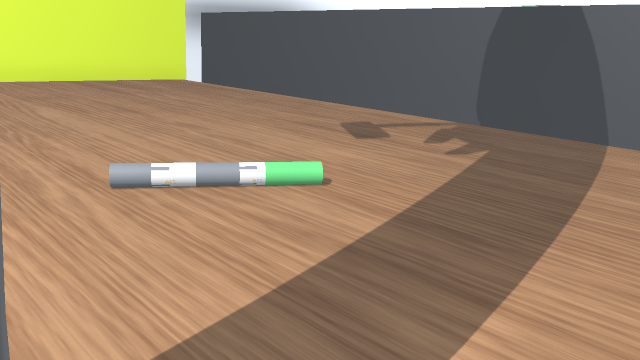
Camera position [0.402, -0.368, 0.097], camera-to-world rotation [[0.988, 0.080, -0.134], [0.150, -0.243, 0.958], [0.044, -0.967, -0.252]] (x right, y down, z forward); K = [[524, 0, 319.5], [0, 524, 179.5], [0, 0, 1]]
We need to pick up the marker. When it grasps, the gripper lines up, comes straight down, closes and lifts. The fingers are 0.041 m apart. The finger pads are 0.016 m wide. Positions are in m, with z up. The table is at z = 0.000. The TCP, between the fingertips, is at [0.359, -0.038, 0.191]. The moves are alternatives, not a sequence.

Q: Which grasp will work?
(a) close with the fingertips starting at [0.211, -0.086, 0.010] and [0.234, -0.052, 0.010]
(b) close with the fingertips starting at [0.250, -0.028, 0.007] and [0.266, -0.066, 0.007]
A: (b)

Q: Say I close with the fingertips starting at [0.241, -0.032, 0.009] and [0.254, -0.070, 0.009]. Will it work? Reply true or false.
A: true

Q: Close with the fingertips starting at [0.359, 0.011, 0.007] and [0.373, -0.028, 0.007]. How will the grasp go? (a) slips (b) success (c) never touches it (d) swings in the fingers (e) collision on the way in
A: c
